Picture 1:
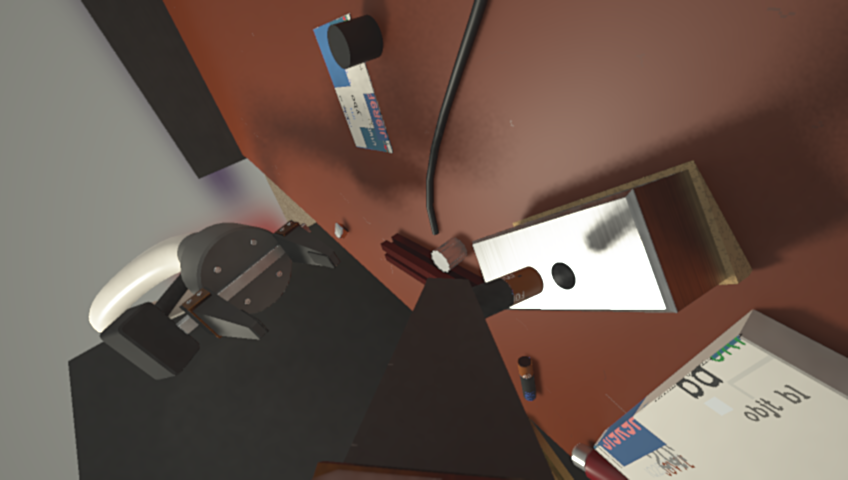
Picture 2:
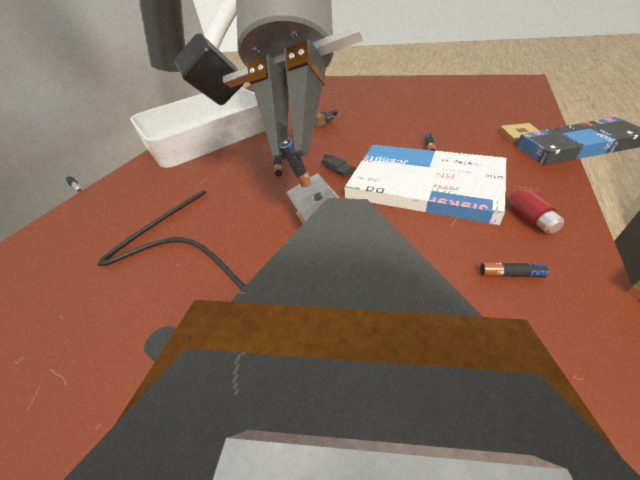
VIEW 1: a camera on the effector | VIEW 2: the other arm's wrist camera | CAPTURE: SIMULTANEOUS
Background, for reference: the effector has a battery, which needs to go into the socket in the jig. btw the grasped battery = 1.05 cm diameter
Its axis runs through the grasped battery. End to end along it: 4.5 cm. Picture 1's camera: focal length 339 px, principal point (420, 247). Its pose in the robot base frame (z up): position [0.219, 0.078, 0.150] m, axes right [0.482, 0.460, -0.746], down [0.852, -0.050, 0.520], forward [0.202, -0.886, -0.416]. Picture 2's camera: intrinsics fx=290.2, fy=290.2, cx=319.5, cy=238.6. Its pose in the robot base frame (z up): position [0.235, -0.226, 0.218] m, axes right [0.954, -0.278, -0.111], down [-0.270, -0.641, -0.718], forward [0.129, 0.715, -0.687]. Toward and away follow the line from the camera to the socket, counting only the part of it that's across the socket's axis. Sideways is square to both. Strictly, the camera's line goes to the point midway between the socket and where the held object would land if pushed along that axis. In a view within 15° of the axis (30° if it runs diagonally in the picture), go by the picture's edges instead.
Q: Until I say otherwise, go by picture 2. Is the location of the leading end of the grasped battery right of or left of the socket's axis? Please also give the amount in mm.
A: Left, 4.4 mm
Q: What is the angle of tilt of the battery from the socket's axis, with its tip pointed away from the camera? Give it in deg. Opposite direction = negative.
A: 3
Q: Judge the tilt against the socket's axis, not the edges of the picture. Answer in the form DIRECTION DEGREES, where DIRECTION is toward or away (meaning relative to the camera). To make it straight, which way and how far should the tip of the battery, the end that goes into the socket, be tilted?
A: toward 3
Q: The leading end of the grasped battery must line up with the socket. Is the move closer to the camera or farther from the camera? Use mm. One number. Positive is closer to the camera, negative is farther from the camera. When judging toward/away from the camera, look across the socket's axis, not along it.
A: 2.9
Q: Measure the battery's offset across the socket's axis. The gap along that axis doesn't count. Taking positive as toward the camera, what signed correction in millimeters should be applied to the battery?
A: +2.9 mm
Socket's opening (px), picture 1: (563, 275)
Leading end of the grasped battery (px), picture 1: (533, 279)
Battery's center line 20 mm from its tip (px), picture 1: (486, 299)
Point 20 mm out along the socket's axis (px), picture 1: (523, 294)
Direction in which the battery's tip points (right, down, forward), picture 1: [0.88, -0.29, 0.38]
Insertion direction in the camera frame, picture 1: [0.86, -0.29, 0.43]
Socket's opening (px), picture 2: (318, 196)
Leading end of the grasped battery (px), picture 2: (306, 183)
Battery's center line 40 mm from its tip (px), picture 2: (287, 147)
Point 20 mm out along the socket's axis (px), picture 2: (310, 180)
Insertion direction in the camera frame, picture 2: [0.34, 0.60, 0.72]
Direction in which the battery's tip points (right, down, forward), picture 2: [0.33, 0.57, 0.76]
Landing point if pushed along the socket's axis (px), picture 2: (313, 196)
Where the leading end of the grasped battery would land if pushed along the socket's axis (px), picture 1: (566, 264)
